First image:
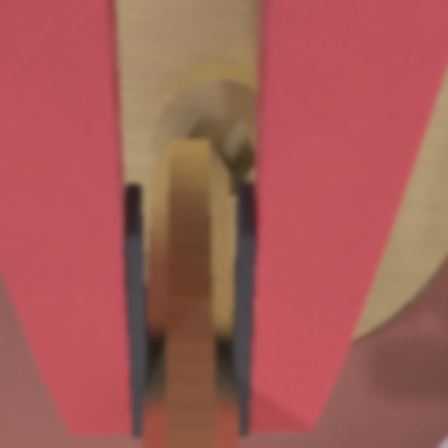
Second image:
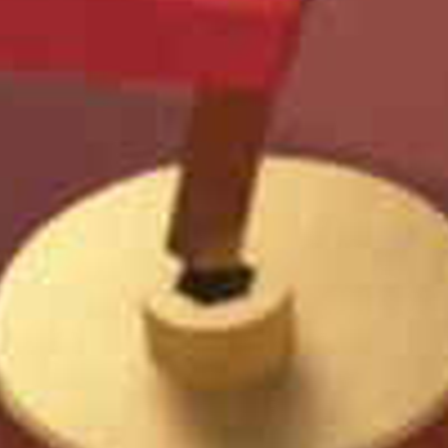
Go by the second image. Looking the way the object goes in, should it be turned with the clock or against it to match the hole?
With it

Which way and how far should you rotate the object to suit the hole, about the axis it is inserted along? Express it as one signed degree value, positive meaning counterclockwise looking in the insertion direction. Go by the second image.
-4°

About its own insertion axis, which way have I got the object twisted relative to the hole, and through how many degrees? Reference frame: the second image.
Counterclockwise, through 4 degrees.

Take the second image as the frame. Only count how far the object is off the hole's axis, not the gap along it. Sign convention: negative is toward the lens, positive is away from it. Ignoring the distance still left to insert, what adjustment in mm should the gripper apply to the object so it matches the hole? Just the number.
3

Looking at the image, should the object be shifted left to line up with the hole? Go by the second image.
No

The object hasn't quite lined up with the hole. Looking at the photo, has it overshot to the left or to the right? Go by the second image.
It has overshot to the left.

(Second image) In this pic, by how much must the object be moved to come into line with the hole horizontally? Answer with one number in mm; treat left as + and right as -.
-1 mm

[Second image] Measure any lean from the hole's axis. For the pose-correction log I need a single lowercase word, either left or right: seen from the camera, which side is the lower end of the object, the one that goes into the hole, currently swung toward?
left

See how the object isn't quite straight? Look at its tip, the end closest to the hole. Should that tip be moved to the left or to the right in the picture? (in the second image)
Right
